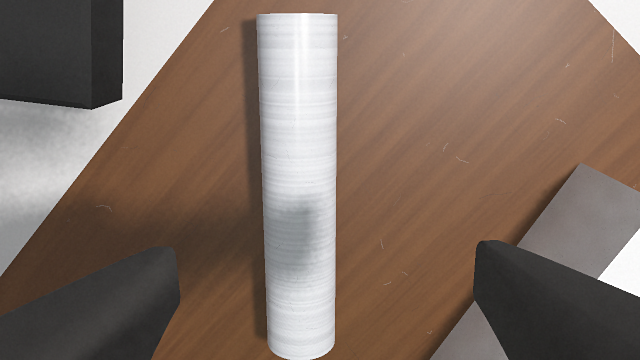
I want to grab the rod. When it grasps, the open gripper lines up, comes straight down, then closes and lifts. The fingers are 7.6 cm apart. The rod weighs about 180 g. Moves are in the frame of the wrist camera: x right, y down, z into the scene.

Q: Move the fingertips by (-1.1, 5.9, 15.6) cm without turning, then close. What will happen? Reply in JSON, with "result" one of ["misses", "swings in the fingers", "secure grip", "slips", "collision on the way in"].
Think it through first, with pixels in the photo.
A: Open fingertips: (236, 327) and (370, 325)
Their height above the table: 1.7 cm
Way in: clear.
The fingers overlap it by 2.1 cm from their tips.
Width at the pads: 3.7 cm
Once gripped, the pads press on it head-on.
Weight: about 180 g
Center of mass: (299, 192), 8.3 cm horizontally from the middle of where it's gripped
The pads can hold that.
Answer: {"result": "secure grip"}

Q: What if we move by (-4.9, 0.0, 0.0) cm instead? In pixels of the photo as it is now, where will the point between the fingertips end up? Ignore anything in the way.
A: (136, 272)

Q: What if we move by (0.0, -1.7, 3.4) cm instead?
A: (324, 202)

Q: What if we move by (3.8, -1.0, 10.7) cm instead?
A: (404, 209)

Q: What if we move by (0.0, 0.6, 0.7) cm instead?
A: (324, 290)
